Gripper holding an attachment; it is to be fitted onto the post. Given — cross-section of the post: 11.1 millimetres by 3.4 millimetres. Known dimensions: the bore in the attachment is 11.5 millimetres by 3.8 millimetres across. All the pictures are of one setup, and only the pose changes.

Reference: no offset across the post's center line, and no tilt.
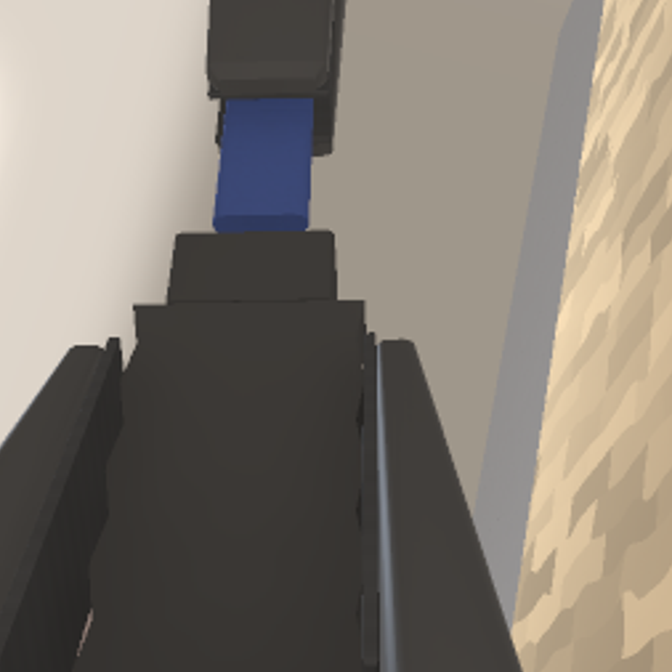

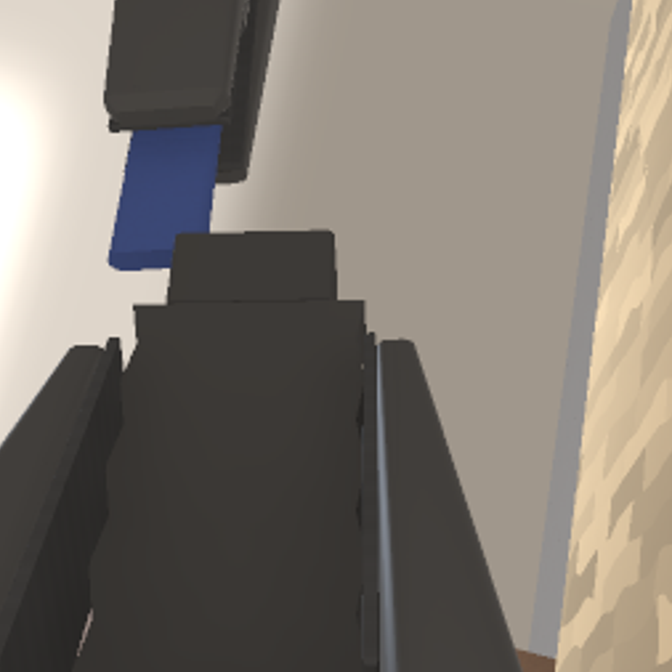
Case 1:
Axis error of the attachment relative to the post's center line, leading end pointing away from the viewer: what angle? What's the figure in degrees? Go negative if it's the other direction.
0
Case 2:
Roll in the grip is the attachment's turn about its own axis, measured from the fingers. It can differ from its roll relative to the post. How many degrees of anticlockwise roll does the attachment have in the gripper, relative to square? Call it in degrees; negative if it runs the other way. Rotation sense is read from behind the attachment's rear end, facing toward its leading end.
0
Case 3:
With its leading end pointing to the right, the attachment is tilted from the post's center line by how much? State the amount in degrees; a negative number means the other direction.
0
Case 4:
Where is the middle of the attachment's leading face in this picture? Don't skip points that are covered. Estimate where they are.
(258, 257)
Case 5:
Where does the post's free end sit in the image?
(156, 259)
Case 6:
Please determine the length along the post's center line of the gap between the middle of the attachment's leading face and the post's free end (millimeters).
0.2 mm

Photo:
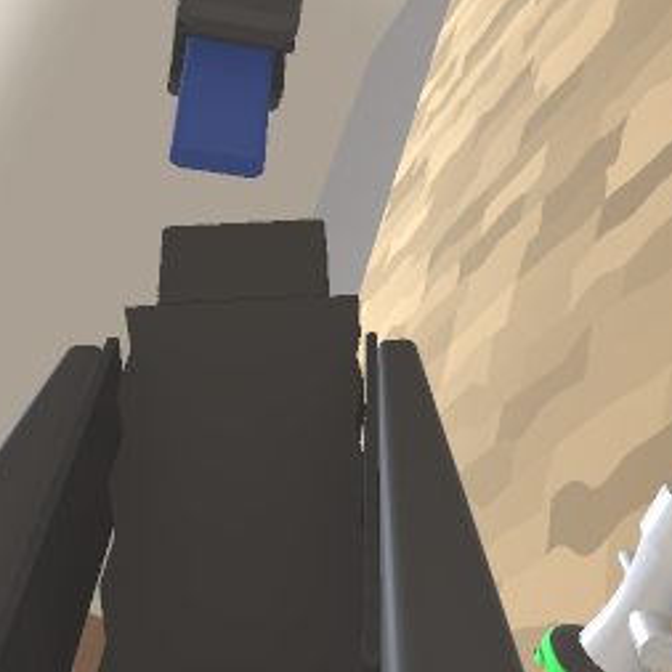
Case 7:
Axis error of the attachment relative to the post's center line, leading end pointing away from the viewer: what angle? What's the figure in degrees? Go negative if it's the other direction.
-7
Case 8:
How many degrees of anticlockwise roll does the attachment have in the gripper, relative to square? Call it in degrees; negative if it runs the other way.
0
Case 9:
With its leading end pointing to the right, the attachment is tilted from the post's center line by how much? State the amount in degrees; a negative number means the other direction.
-3
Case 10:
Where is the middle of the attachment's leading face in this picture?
(247, 244)
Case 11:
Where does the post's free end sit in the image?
(217, 163)
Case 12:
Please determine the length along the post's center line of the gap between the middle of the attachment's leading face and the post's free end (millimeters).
11.2 mm

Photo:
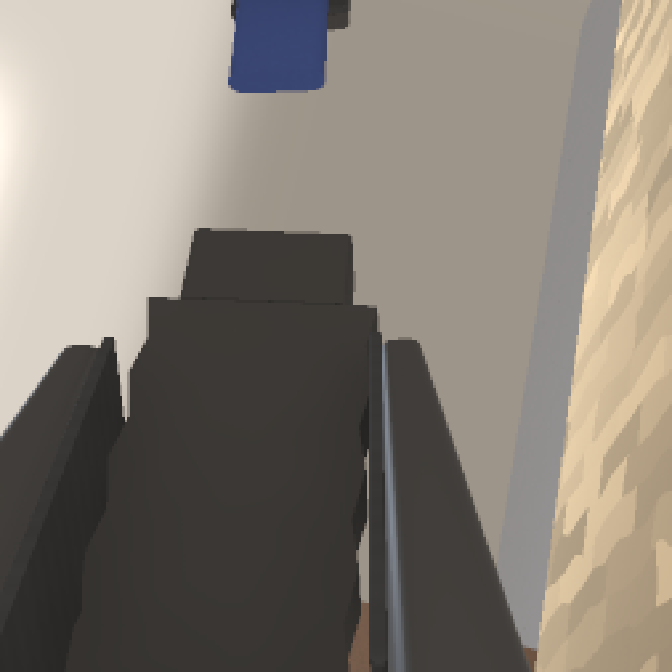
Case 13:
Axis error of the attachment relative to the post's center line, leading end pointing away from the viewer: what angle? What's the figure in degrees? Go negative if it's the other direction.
-1
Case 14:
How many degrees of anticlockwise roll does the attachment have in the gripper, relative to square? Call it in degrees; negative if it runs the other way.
0
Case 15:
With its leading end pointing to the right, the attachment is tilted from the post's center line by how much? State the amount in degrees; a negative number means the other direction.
4
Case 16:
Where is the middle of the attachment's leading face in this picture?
(276, 257)
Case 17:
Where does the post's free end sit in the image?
(277, 81)
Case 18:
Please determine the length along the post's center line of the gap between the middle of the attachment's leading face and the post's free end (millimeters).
16.2 mm
